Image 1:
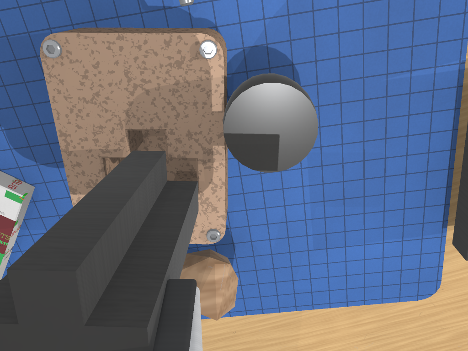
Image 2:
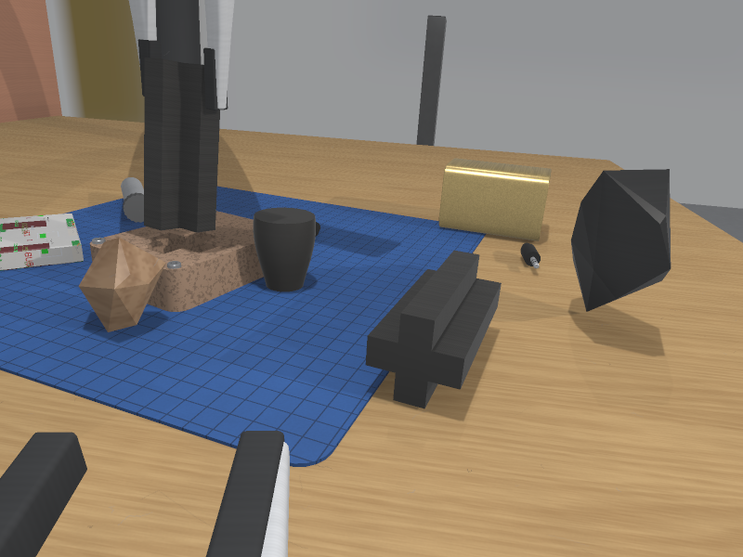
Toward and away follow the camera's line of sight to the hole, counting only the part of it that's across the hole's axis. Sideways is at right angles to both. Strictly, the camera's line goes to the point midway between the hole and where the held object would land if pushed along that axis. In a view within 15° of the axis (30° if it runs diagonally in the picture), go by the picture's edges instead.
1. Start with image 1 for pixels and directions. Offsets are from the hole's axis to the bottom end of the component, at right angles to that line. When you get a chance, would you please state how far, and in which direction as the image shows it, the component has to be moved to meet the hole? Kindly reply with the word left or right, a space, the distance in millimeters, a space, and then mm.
left 4 mm
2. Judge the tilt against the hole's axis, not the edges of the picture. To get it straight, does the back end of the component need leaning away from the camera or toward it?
Away from the camera
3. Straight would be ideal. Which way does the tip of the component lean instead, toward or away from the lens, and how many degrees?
Away from the lens, 6°
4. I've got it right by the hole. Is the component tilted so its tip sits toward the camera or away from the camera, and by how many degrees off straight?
Tip away from the camera, 6°
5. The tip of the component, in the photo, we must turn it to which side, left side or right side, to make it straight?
left
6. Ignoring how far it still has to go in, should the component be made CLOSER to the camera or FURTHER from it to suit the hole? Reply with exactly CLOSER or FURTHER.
CLOSER
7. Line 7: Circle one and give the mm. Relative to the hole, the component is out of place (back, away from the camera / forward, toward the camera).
Back, away from the camera, 2 mm
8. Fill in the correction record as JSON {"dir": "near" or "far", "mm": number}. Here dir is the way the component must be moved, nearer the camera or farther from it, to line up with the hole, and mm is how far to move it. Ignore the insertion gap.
{"dir": "near", "mm": 2}
